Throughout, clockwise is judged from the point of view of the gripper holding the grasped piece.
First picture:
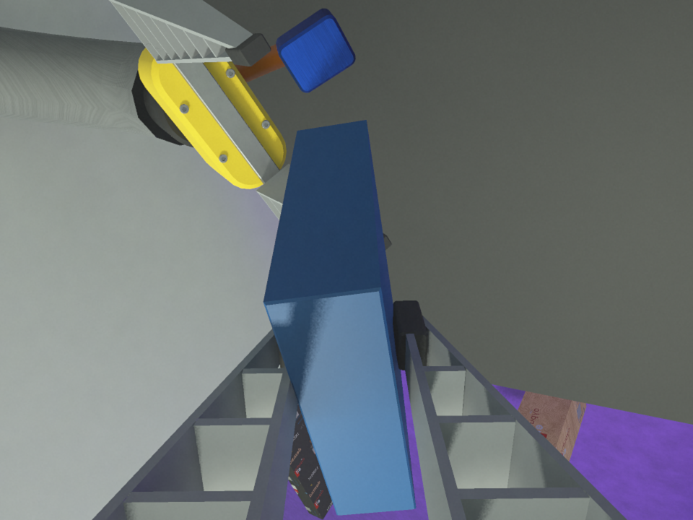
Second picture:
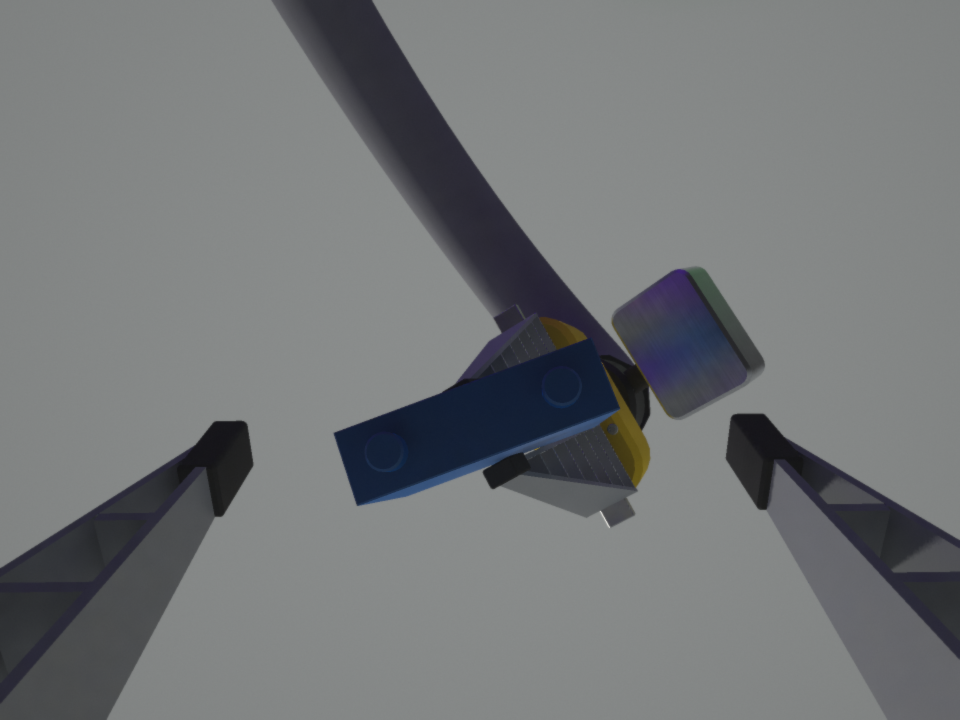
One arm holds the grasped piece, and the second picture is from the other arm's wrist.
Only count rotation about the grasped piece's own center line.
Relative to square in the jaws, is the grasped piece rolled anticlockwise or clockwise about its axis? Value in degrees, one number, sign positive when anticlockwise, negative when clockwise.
8
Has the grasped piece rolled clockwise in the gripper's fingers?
No
